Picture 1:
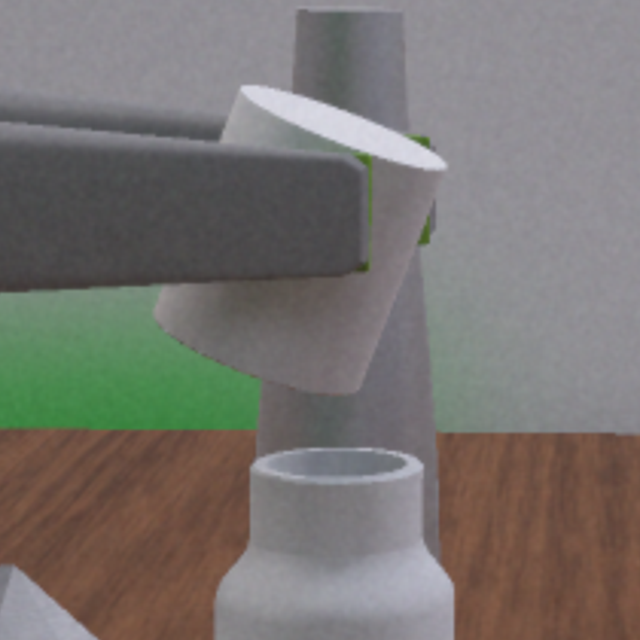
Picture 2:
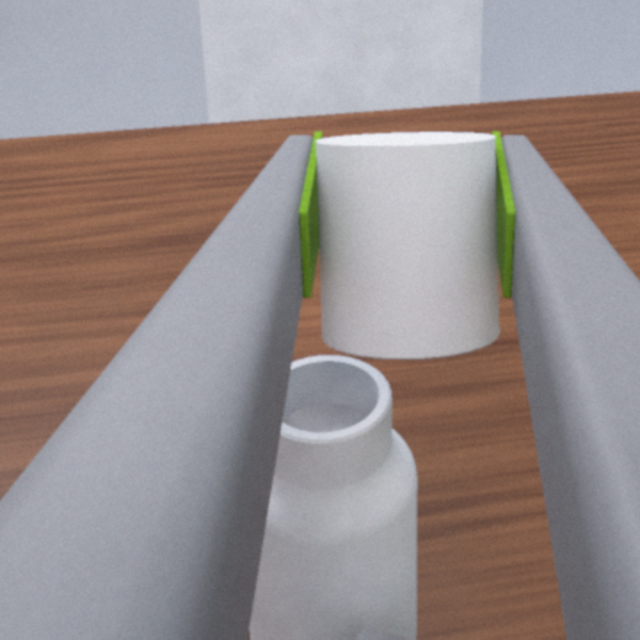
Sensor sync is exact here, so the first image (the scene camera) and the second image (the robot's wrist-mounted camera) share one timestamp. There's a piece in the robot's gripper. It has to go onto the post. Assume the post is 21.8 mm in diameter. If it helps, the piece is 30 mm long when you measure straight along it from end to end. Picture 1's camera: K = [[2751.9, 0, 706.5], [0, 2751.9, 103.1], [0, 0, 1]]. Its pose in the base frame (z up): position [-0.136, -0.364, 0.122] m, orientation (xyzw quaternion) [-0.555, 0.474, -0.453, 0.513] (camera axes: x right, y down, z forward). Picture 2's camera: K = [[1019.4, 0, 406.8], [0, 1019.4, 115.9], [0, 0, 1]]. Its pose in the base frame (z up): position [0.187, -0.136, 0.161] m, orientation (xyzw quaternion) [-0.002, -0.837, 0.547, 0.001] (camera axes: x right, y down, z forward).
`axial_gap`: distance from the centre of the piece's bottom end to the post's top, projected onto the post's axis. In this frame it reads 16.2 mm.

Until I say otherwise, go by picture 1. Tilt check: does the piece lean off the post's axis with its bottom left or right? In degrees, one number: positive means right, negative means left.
-20
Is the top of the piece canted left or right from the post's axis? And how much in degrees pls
20° right
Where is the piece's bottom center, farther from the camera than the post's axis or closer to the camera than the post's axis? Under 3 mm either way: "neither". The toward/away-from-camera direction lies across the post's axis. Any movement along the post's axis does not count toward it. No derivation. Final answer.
closer
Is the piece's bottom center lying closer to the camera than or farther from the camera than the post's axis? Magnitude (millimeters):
11.6 mm closer
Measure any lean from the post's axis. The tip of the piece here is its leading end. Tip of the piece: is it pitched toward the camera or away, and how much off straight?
Away, 5°
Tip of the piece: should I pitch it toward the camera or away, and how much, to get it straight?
Toward, 5°
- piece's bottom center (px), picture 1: (256, 351)
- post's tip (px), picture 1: (336, 463)
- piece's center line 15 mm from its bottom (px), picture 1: (300, 237)
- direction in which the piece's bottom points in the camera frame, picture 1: [-0.37, 0.92, 0.09]
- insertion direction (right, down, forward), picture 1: [-0.02, 1.00, 0.06]
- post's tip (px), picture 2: (324, 394)
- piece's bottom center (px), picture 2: (410, 334)
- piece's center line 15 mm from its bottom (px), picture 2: (408, 235)
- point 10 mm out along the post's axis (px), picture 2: (322, 343)
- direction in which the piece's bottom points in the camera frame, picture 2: [0.03, 1.00, 0.05]
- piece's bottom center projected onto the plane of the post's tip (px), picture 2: (410, 420)
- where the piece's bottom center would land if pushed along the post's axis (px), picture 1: (255, 482)
